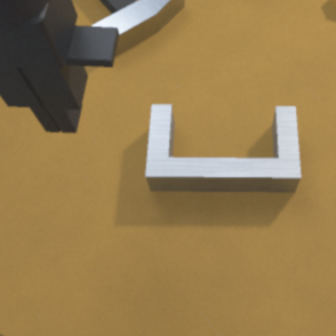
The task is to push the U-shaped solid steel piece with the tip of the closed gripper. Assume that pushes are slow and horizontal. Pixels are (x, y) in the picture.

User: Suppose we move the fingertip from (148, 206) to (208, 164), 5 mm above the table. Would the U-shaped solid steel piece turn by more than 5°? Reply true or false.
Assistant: true
